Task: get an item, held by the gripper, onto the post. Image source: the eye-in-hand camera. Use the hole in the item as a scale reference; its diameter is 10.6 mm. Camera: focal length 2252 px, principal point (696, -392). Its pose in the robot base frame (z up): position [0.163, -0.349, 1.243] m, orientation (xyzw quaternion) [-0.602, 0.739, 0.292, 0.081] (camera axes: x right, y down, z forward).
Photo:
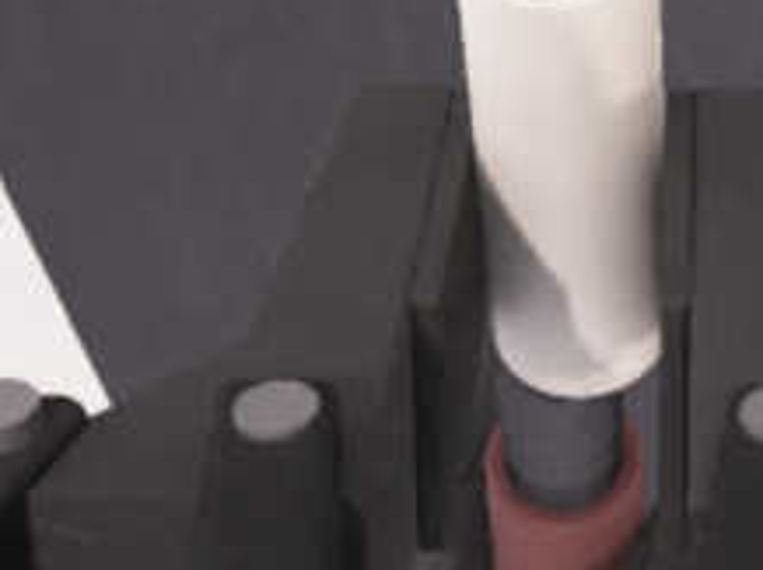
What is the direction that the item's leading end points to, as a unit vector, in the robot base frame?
[-0.90, 0.38, -0.21]

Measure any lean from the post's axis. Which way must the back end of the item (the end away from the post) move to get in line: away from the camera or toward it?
Toward it

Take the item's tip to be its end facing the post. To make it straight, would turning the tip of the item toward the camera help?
No

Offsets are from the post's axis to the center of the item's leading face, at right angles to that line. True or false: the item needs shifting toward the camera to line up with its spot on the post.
False

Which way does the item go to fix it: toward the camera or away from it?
Away from the camera, 4.9 mm.

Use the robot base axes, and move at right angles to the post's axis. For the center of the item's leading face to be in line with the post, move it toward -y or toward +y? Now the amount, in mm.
3.6 mm +y

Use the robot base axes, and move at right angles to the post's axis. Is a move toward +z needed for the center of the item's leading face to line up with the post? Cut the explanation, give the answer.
no

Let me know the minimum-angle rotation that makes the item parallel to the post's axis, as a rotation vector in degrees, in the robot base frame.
[-1, -3, -3]

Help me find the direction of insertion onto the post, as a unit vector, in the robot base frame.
[-0.87, 0.42, -0.26]
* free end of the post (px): (558, 358)
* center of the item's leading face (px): (582, 323)
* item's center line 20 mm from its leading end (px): (570, 143)
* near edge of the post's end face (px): (560, 403)
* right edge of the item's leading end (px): (669, 316)
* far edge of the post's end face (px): (556, 315)
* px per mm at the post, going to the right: 12.5
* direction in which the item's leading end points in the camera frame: [0.01, 0.81, 0.58]
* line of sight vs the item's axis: 37°
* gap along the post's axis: 12.2 mm
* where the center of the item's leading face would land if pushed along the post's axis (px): (586, 412)
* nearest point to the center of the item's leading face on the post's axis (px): (553, 269)
